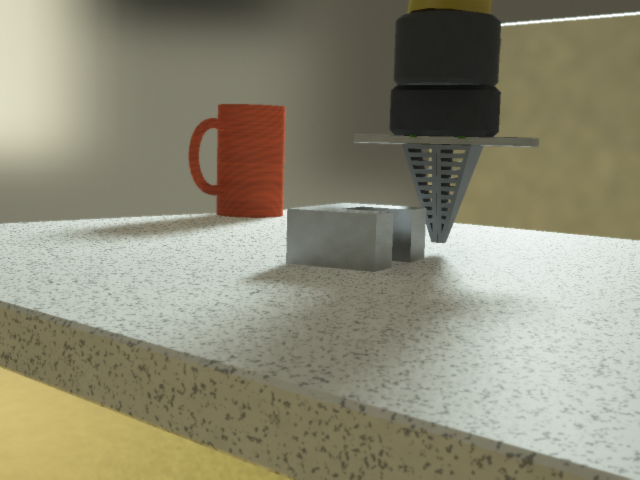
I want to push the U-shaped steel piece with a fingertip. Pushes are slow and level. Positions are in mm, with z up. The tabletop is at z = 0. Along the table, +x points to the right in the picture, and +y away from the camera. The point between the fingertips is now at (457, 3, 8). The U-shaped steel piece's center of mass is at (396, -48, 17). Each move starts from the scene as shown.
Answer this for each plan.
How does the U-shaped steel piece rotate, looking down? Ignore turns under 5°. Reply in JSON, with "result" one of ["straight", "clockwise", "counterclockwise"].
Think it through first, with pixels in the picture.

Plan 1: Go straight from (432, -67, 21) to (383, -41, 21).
Center of mass: (353, 234)
Path: (413, 231) to (332, 225)
The line of the push goes through the center of mass.
That leaves almost no lever to turn it.
Answer: {"result": "straight"}

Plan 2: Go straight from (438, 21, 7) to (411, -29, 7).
Center of mass: (353, 234)
Path: (408, 239) to (374, 246)
Looking along the push, its line passes 4 mm left of the center of mass.
That leaves almost no lever to turn it.
Answer: {"result": "straight"}

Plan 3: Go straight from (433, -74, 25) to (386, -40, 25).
Center of mass: (353, 234)
Path: (417, 226) to (336, 219)
The line of the push goes through the center of mass.
That leaves almost no lever to turn it.
Answer: {"result": "straight"}

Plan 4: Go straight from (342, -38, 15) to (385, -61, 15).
Center of mass: (353, 234)
Path: (268, 233) to (336, 238)
Looking along the push, its line passes 17 mm right of the center of mass.
Pushing on the right turns it counterclockwise.
Answer: {"result": "counterclockwise"}

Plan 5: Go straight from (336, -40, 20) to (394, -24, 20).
Center of mass: (353, 234)
Path: (259, 224) to (348, 224)
Looking along the push, its line passes 23 mm left of the center of mass.
Pushing on the left turns it clockwise.
Answer: {"result": "clockwise"}
